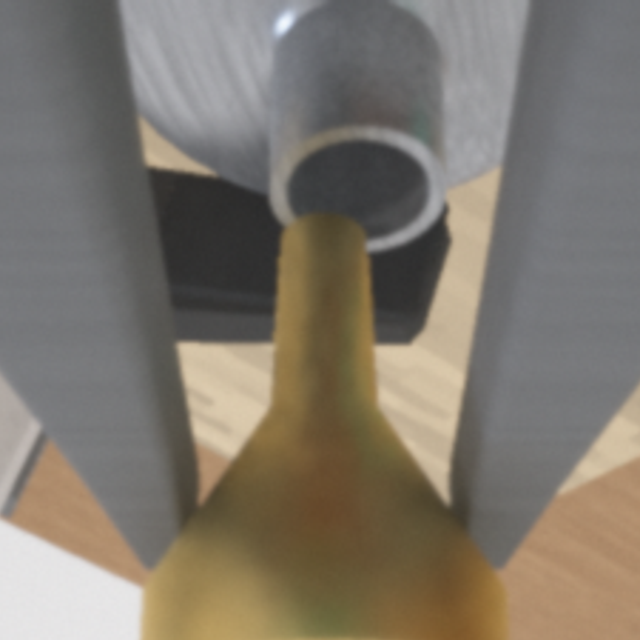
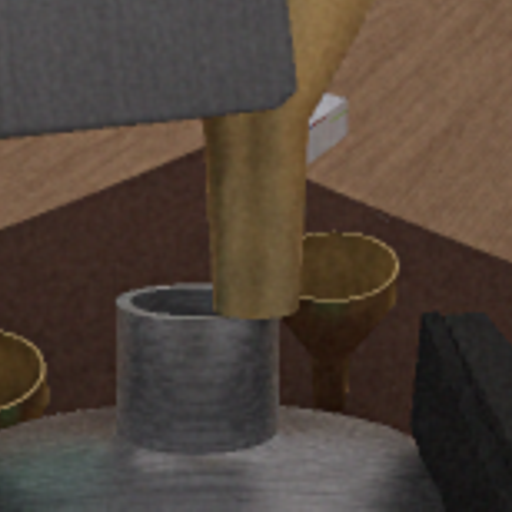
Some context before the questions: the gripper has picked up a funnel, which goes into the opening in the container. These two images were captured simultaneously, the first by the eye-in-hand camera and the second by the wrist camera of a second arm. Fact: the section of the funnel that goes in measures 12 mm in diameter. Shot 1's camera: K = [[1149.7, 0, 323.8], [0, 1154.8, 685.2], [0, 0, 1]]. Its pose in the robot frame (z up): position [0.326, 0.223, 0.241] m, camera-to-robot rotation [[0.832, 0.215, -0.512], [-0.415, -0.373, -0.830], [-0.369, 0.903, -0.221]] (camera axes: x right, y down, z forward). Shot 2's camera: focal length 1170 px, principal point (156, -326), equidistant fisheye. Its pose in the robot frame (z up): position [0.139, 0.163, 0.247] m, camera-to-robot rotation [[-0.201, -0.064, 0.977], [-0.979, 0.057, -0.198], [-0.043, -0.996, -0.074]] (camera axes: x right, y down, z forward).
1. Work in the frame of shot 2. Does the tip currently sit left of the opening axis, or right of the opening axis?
Right
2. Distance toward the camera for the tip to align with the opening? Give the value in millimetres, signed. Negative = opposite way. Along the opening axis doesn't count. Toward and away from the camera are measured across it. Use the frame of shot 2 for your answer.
-5
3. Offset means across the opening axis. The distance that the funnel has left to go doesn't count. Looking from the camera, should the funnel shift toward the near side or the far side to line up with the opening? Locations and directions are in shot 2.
Far side
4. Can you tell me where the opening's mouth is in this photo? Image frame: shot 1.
(358, 193)
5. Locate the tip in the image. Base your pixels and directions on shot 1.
(324, 241)
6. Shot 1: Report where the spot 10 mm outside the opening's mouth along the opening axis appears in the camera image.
(359, 272)
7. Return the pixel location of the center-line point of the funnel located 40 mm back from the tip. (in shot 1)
(324, 566)
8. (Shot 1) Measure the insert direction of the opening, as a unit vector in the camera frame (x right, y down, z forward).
[0.00, -0.96, 0.29]
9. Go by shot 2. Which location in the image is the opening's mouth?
(197, 300)
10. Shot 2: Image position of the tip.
(256, 309)
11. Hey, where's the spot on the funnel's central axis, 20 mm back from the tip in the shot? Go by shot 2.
(256, 140)
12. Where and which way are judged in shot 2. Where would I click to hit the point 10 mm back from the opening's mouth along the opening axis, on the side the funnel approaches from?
(197, 220)
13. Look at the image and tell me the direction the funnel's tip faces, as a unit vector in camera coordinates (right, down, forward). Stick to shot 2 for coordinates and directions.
[0.00, 0.95, -0.30]
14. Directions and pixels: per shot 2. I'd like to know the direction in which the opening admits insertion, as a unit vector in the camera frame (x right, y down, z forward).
[0.00, 0.95, -0.30]
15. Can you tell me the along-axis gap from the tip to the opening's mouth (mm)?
0 mm
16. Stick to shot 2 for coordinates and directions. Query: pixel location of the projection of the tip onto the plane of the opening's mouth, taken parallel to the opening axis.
(256, 310)
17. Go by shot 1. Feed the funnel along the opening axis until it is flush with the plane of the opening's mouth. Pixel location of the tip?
(324, 240)
